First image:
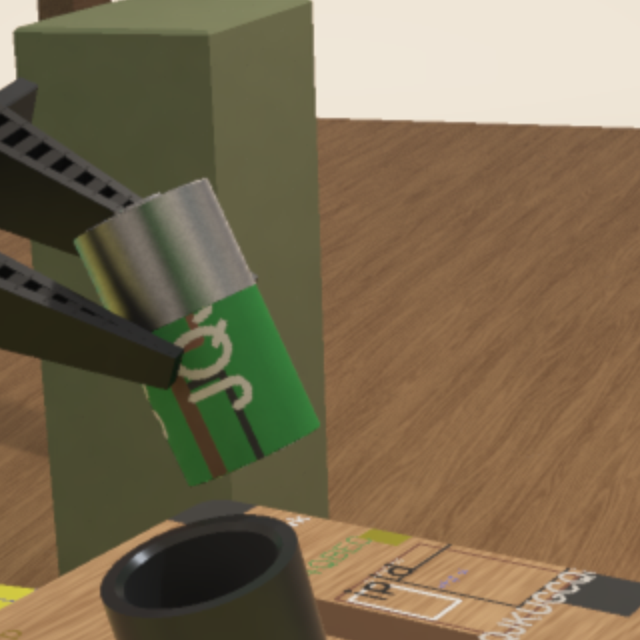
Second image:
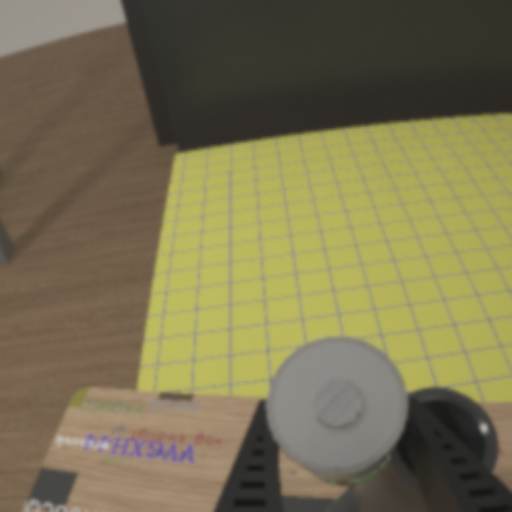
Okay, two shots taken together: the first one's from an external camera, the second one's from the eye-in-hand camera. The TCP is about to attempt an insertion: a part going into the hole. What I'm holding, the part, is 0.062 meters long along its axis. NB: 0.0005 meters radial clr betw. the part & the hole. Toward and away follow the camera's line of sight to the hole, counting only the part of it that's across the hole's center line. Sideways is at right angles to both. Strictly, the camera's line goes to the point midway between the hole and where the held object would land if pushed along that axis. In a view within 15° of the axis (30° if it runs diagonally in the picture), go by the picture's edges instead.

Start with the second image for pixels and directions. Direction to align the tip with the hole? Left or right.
right
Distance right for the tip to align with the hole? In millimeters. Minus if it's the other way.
+30.7
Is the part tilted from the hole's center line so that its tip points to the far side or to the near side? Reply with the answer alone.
far side
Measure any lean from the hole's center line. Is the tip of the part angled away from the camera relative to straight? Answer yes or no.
yes
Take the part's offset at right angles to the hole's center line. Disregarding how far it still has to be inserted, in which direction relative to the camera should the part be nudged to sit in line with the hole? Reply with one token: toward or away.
away
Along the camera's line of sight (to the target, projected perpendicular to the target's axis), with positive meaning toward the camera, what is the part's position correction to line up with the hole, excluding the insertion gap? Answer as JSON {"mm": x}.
{"mm": -20.3}
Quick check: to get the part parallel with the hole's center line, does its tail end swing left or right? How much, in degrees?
1° right
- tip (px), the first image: (255, 456)
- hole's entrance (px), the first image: (198, 563)
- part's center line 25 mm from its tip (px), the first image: (208, 356)
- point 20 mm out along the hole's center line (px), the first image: (172, 481)
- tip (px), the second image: (345, 437)
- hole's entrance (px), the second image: (443, 439)
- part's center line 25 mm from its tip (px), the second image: (342, 426)
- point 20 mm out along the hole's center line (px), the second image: (460, 413)
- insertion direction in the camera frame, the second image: [0.00, 0.61, 0.79]
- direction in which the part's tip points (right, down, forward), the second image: [0.19, 0.34, 0.92]
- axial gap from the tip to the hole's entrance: 6.7 mm
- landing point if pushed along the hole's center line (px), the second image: (342, 445)
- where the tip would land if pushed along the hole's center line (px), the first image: (262, 482)
